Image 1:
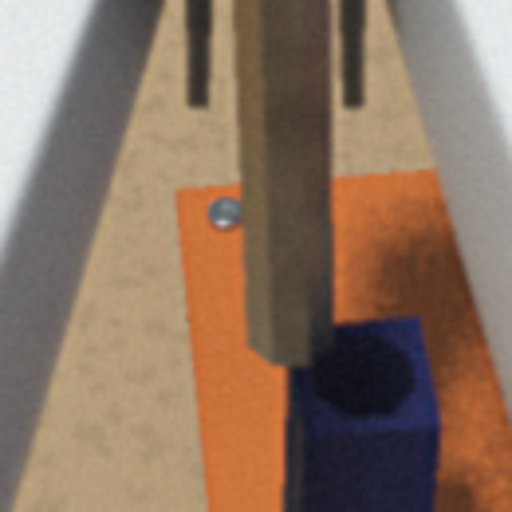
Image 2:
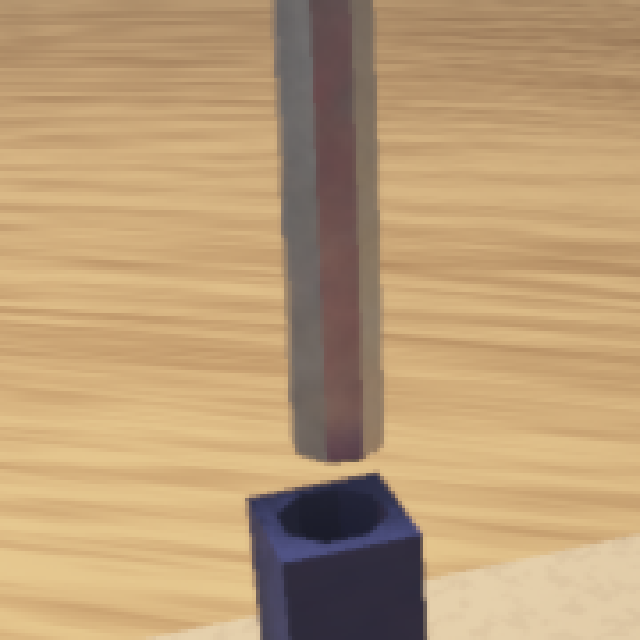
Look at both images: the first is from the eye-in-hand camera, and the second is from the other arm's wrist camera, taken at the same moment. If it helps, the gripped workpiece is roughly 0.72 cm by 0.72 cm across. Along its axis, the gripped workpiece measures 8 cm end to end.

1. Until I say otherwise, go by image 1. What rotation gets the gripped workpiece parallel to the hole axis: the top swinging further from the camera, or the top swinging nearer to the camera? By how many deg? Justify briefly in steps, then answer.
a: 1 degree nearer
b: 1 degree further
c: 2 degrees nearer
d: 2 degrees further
Leading end at [290, 335]
30 mm back along its center line: [283, 57]
If it were straight, that would be at [298, 69]
The difference has a component of 12.1 px further from the camera
At about 9.48 px/mm, that's 12.1 / 9.48 = 1.3 mm
Its top leans asin(1.3 / 30) = 2° that way, so its leading end points nearer to the camera
=> c
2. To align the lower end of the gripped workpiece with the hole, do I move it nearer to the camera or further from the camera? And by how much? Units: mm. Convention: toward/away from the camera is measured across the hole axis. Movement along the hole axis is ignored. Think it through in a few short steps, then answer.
Image 1: leading end at [290, 335], hole at [363, 374]
Image 2: leading end at [337, 446], hole at [332, 515]
Let g be the gap along the axis, d the offset away from image 1's camera, and s the offset to the right in image 1
s ≈ -6.1 mm
In image 1 it looks 2.7 mm out along the axis: 0.62 g + 0.78 d + 0.02 s = 2.7
In image 2 it looks 5.5 mm out along the axis: 0.87 g + 0.04 d - 0.48 s = 5.5
Solving: g = 2.9 mm, d = 1.3 mm
=> 1.3 mm nearer
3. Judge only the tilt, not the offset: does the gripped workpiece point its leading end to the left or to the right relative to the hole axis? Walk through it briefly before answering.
Leading end at [290, 335]
30 mm back along its center line: [283, 57]
If it were straight, that would be at [298, 69]
The difference has a component of 16.0 px to the left
At about 13.51 px/mm, that's 16.0 / 13.51 = 1.2 mm
Its top leans asin(1.2 / 30) = 2° that way, so its leading end points to the right
=> Right
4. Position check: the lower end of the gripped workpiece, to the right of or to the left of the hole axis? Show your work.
Leading end at [290, 335], hole at [363, 374]
Gap along the axis ≈ 2.8 mm
Pushed straight in, it lands at [289, 357]
Its miss has a component of 74.0 px to the left
Scale that way ≈ 12.17 px/mm
Offset = 74.0 / 12.17 = 6.1 mm
=> Left
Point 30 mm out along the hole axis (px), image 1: [379, 114]
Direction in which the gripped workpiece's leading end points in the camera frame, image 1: [0.02, 0.83, 0.56]
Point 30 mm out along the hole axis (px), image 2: [303, 149]
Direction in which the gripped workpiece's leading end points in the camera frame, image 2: [0.05, 0.89, 0.46]
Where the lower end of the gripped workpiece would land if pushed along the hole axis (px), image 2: [339, 477]
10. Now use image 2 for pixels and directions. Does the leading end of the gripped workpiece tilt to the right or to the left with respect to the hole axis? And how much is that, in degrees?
2 degrees left
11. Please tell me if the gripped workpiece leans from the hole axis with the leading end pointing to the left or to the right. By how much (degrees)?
2 degrees left
